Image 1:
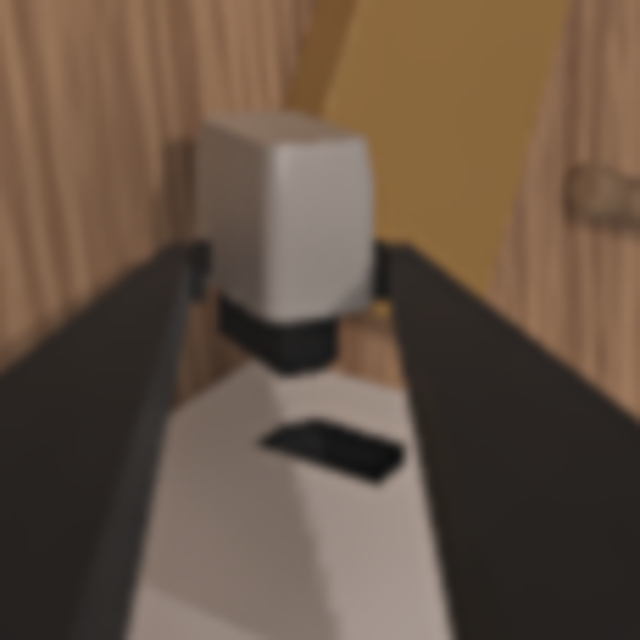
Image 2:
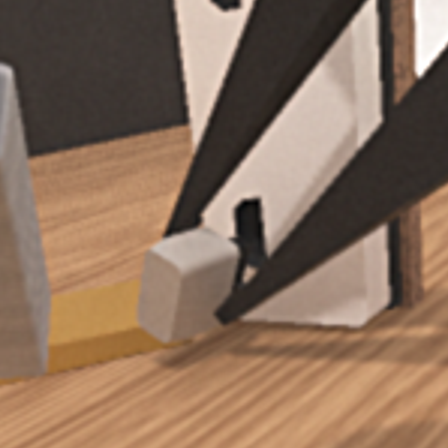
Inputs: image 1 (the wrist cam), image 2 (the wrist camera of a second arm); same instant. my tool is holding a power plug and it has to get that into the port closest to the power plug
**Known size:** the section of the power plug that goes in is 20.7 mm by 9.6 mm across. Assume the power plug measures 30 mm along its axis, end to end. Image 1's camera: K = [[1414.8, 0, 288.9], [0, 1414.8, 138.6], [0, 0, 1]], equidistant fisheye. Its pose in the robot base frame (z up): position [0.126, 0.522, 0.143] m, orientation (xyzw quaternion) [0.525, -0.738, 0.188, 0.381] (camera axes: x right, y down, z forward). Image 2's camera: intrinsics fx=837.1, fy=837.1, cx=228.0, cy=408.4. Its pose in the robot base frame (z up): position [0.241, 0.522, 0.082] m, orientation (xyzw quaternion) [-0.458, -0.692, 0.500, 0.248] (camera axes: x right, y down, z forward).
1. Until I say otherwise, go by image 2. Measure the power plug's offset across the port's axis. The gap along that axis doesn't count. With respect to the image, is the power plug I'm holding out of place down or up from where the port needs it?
down
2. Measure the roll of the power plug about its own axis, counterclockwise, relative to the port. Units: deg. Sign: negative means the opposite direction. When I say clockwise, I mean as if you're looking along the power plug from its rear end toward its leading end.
-24
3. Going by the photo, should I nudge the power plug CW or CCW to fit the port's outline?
Nudge it 24° CCW.
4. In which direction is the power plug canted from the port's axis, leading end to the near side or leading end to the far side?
near side
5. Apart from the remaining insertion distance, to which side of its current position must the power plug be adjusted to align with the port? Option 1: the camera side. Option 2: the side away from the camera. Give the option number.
1
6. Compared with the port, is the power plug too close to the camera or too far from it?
Too far
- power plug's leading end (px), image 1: (280, 350)
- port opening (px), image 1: (337, 447)
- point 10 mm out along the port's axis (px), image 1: (329, 382)
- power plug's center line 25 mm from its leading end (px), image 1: (280, 164)
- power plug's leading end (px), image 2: (232, 269)
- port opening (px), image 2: (250, 234)
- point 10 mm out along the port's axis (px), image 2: (233, 242)
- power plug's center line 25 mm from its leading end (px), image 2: (170, 292)
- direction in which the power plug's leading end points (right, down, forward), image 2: [0.66, -0.36, 0.66]
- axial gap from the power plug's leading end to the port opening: 0.013 m
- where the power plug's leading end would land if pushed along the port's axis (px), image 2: (254, 258)
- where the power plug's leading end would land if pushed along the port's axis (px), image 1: (292, 436)
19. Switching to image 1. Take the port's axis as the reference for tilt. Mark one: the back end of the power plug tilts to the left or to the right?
right
